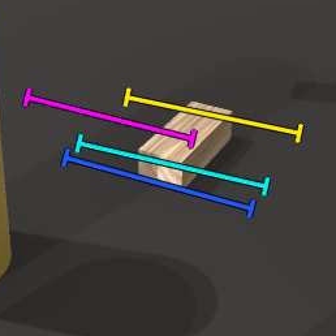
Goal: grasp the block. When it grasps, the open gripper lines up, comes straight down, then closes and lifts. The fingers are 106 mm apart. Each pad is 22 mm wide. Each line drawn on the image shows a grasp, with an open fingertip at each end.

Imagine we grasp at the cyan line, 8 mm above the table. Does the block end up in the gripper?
Yes
